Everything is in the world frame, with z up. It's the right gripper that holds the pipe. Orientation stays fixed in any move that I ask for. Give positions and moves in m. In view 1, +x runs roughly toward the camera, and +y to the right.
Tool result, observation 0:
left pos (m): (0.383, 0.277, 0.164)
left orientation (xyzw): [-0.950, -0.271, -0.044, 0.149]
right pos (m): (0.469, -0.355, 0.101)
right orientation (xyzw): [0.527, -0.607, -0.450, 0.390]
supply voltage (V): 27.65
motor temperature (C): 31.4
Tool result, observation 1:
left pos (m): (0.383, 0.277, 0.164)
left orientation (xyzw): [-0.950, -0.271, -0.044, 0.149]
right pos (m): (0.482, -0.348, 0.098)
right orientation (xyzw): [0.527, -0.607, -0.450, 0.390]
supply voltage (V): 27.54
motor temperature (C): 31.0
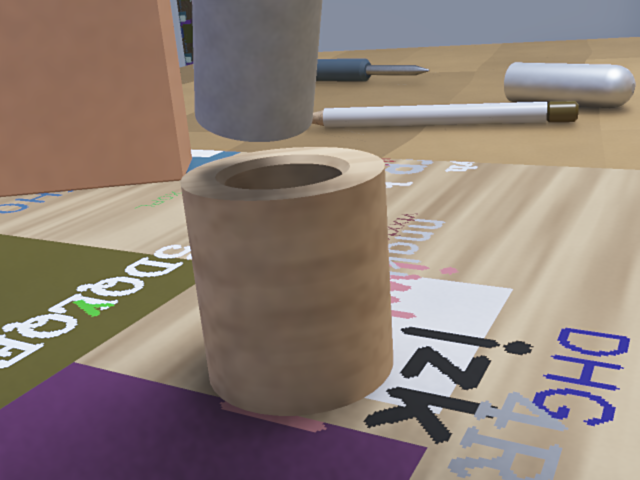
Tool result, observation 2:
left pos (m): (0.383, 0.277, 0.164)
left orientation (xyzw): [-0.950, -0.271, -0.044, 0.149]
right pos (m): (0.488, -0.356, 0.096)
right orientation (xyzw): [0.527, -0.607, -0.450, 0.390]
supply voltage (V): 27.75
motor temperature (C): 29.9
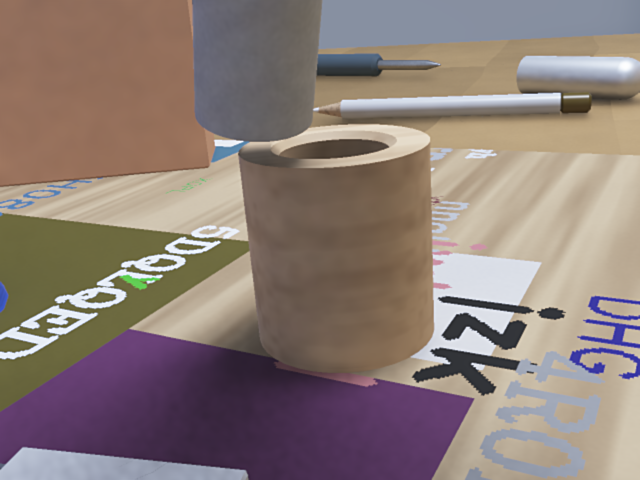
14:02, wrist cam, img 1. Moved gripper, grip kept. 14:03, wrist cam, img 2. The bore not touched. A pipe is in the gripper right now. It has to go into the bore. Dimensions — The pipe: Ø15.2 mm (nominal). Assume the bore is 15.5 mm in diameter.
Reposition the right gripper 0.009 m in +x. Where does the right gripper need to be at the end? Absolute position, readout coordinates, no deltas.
(0.497, -0.356, 0.096)
